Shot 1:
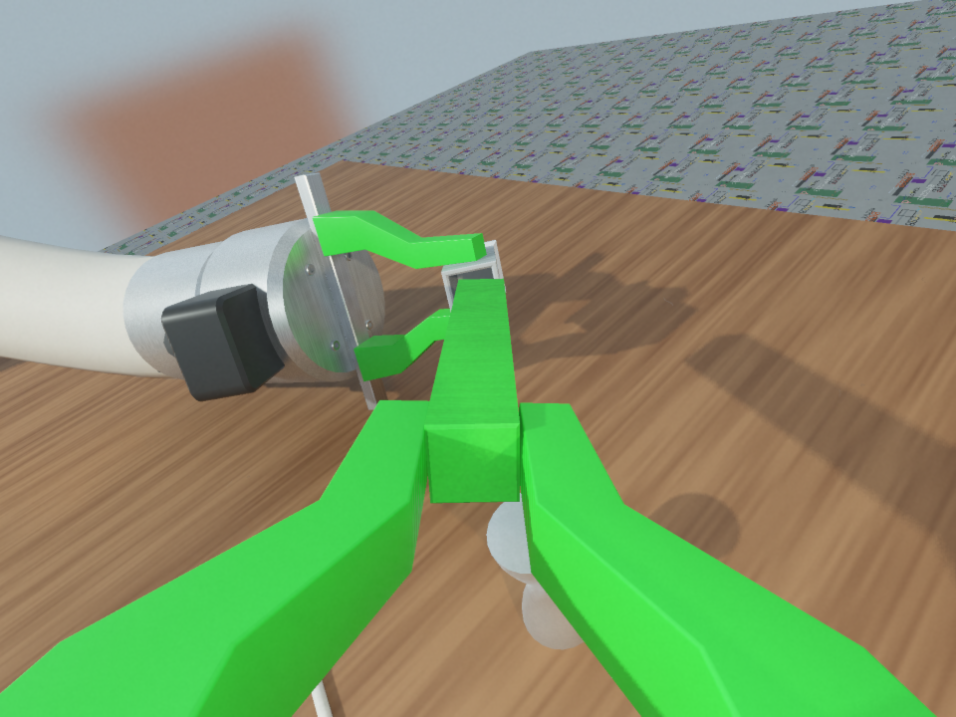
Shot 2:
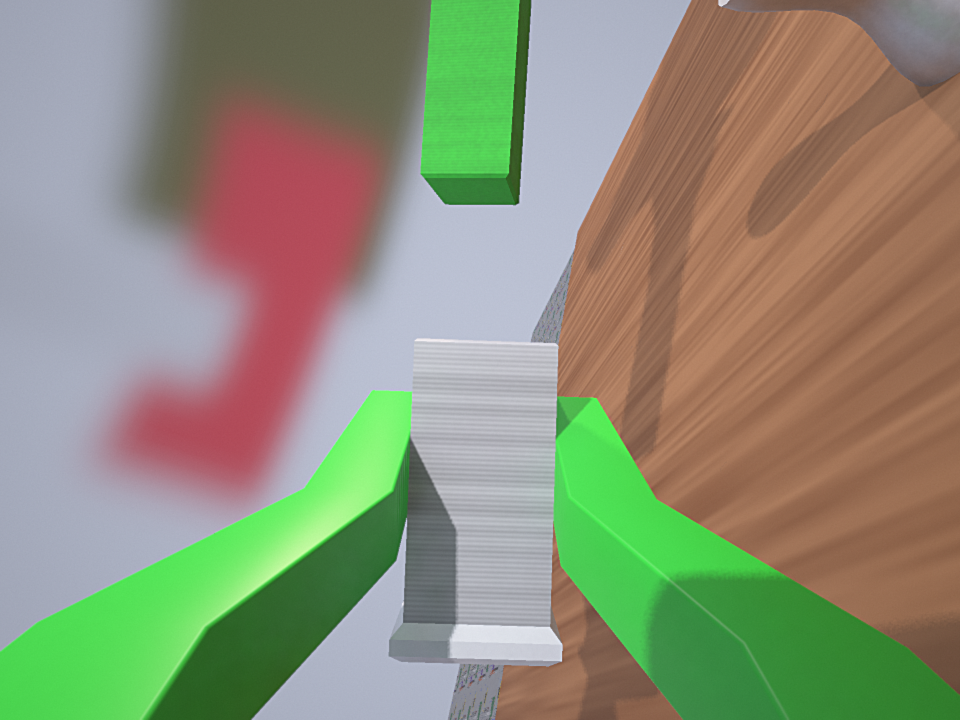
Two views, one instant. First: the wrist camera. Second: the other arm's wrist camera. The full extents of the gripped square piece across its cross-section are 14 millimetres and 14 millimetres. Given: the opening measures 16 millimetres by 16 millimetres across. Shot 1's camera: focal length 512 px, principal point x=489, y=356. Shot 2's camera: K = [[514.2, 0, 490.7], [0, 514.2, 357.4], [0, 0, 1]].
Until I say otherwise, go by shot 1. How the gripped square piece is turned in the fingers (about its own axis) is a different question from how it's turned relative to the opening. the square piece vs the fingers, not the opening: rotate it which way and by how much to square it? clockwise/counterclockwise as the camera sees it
clockwise, 3°
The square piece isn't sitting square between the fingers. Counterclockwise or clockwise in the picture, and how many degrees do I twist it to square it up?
Clockwise, 3°
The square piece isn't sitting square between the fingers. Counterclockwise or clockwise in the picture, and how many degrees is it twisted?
Counterclockwise, 3°
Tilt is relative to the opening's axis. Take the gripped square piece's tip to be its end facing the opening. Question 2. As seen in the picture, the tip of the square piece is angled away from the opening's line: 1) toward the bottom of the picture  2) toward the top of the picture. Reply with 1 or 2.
2
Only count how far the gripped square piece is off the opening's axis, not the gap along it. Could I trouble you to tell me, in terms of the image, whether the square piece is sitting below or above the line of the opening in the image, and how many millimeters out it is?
Above, 3.8 mm
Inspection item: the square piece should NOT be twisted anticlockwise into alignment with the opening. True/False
False
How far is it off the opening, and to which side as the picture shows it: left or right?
2.6 mm to the right
